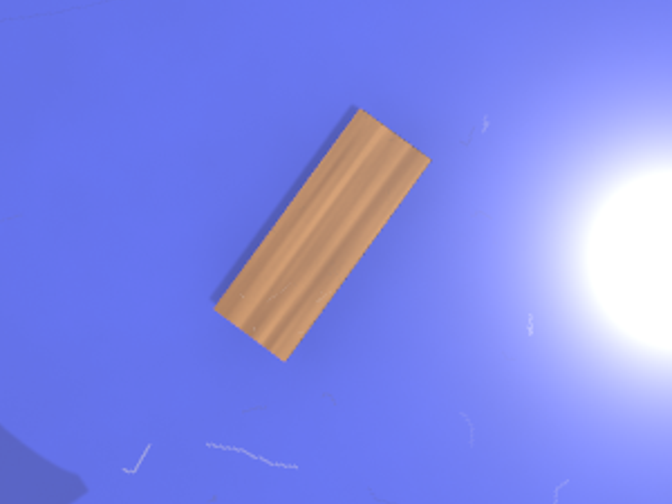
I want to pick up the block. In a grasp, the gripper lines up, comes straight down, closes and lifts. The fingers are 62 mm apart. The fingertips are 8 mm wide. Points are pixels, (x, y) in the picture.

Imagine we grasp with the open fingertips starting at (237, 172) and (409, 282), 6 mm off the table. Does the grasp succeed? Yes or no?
Yes
